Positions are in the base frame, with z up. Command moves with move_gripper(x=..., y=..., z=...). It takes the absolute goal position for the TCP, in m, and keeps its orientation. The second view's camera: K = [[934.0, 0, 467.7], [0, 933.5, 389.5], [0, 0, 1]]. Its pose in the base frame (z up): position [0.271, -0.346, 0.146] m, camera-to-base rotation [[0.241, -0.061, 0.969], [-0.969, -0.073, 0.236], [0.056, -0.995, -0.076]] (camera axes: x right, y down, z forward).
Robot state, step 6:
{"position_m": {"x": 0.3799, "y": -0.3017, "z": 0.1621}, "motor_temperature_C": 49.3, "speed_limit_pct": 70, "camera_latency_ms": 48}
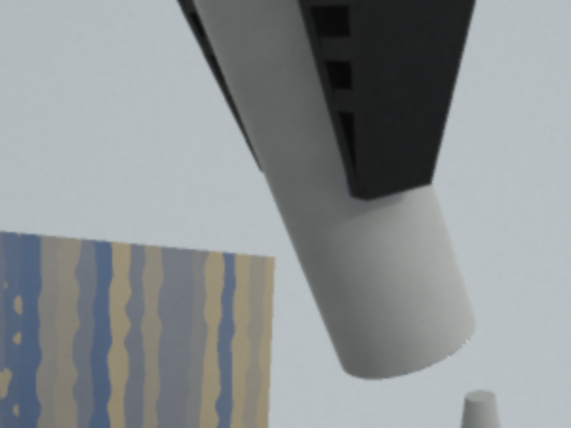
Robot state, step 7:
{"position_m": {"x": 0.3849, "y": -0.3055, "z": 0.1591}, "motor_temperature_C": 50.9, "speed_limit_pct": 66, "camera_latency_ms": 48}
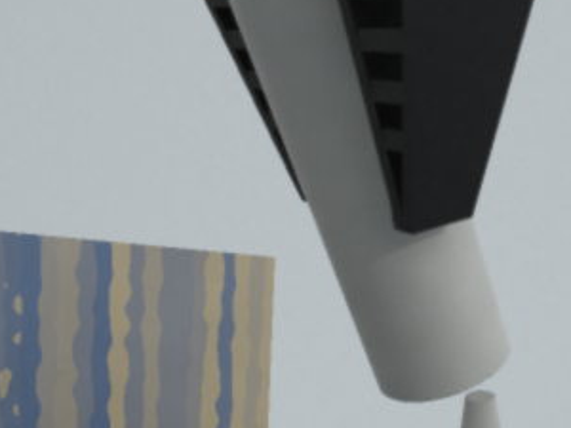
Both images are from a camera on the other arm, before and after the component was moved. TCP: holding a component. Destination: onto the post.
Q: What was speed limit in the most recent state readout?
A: 66%
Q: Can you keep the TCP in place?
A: move_gripper(x=0.3849, y=-0.3055, z=0.1591)
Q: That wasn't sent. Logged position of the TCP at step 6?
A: {"x": 0.3799, "y": -0.3017, "z": 0.1621}
